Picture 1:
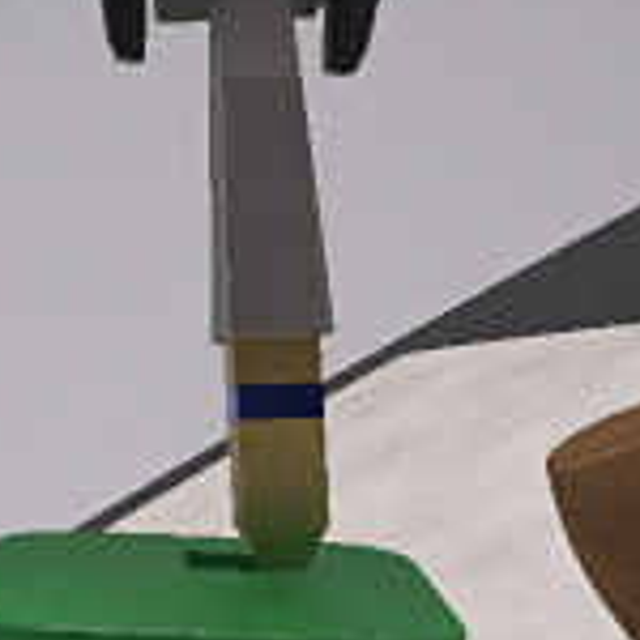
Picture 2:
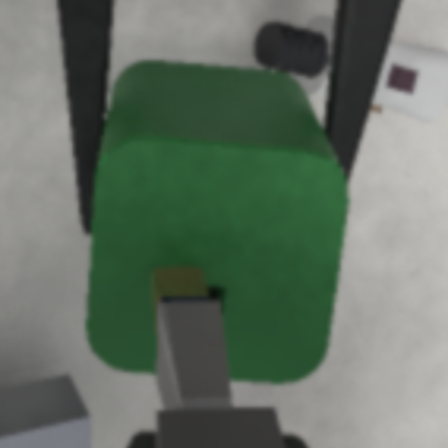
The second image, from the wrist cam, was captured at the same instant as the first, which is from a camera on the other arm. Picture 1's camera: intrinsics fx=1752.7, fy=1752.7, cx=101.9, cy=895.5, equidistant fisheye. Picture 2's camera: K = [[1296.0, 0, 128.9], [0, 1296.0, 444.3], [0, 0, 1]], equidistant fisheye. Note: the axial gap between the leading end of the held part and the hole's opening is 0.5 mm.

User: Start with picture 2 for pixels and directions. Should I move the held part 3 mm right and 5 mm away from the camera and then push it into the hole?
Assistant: No. Swing the held part's rear end 5 degrees left and 8 degrees towards the camera, pivoting on its tip. Turn it 4 degrees clockwise, as seen from its rear end. Then make that move, and slide it straight in.
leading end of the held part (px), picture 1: (282, 568)
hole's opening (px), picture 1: (230, 561)
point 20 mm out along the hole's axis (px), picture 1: (245, 279)
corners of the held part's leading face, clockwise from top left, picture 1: (260, 568), (299, 566), (305, 569), (265, 571)
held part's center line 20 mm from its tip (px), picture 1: (266, 278)
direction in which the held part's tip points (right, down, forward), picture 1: [0.06, 0.97, 0.25]
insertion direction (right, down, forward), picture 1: [-0.04, 0.92, 0.38]
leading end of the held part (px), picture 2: (174, 276)
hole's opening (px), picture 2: (198, 308)
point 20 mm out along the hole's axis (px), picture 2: (202, 374)
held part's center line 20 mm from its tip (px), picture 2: (191, 362)
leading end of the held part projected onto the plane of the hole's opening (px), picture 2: (174, 275)
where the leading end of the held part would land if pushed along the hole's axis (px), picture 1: (282, 575)
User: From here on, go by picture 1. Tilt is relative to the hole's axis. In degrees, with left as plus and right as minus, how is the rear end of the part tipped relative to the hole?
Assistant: +6°
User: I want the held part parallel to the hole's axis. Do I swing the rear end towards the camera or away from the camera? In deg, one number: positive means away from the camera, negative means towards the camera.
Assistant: -7
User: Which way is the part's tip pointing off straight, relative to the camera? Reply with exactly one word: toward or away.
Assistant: toward
